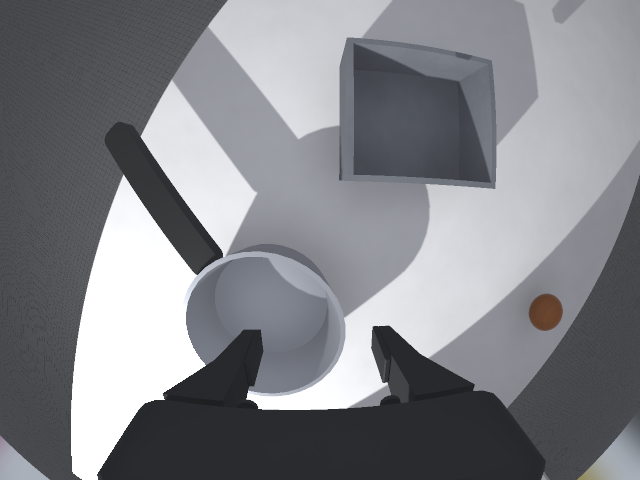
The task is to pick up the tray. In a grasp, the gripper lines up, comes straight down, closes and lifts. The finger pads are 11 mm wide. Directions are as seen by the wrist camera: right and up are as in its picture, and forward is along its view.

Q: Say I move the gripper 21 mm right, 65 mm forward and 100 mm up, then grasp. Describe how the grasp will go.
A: It's held firmly, and lifts cleanly.

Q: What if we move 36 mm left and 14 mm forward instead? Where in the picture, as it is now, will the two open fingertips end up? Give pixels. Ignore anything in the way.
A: [196, 326] and [289, 328]

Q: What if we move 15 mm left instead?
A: [229, 338] and [336, 338]
